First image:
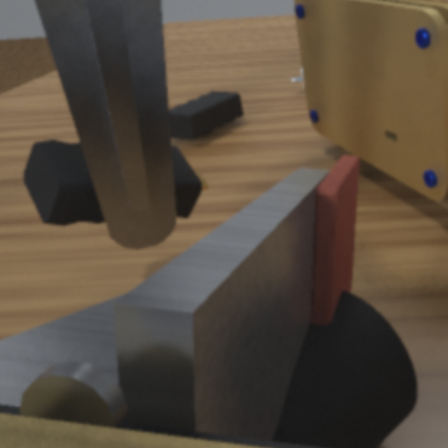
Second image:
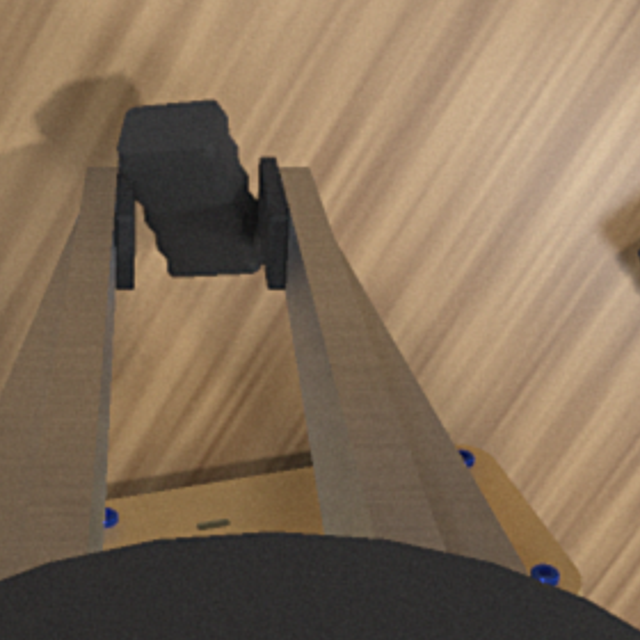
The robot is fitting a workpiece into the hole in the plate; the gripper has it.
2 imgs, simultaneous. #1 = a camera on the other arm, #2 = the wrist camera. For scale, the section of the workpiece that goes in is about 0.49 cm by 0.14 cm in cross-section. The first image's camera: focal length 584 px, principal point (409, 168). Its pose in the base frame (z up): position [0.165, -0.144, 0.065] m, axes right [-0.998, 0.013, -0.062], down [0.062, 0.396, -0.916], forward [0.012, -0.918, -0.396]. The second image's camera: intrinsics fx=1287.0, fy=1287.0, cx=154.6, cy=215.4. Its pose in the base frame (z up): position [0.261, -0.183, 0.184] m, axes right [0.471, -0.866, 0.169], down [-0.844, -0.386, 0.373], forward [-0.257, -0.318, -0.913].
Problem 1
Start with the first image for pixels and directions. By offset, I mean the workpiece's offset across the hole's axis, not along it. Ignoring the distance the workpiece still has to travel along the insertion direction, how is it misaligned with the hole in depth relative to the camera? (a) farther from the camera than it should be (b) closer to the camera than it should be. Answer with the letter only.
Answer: a
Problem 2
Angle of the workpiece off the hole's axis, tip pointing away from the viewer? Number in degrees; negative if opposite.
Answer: 24.4
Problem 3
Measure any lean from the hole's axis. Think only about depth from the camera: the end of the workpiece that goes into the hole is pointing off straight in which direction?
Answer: Away from the camera
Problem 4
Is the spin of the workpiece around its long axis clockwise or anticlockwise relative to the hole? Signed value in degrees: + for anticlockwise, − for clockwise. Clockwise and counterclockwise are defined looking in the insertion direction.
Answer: -24.0
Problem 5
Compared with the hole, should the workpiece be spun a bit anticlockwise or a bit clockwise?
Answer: anticlockwise
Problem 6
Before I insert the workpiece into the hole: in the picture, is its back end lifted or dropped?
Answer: Lifted
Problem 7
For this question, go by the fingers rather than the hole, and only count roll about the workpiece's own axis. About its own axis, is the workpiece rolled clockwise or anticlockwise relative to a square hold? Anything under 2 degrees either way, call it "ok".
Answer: clockwise
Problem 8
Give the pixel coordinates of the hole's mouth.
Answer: (391, 135)
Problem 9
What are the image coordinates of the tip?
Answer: (202, 181)
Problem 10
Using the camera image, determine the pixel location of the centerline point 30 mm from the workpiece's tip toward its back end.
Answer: (44, 182)
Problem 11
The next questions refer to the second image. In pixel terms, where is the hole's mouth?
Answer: (213, 524)
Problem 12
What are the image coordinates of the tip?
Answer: (225, 271)
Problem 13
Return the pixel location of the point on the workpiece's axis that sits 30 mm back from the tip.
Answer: (169, 130)
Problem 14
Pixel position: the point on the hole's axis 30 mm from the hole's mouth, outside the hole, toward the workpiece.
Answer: (201, 359)
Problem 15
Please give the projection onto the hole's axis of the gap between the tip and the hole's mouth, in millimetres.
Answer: 43.7 mm
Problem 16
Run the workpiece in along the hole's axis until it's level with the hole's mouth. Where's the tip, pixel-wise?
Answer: (240, 518)
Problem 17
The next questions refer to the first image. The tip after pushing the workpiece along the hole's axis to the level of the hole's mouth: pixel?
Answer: (381, 132)
